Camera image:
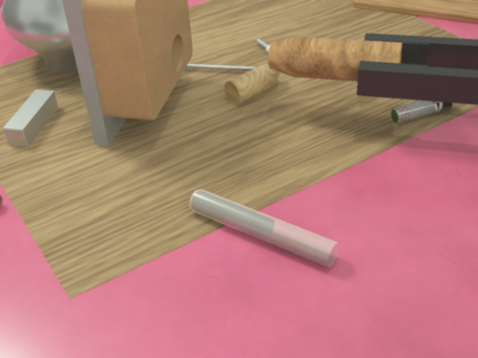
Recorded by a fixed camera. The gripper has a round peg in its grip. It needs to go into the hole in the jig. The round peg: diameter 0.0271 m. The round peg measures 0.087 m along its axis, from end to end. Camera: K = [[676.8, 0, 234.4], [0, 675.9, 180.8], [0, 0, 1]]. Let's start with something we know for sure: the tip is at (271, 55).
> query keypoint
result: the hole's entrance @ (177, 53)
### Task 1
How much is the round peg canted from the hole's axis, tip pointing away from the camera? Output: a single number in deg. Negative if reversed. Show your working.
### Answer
If it were straight, the round peg would be seen about 80° from end-on
It's seen about 77° from end-on
Its rear end leans 80 - 77 = 3° towards the camera, so its tip points away from the camera
=> 3
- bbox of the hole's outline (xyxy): [171, 34, 183, 72]
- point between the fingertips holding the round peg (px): (361, 63)
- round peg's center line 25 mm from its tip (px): (307, 57)
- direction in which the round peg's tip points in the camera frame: [-0.96, -0.11, 0.26]
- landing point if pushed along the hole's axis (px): (175, 49)
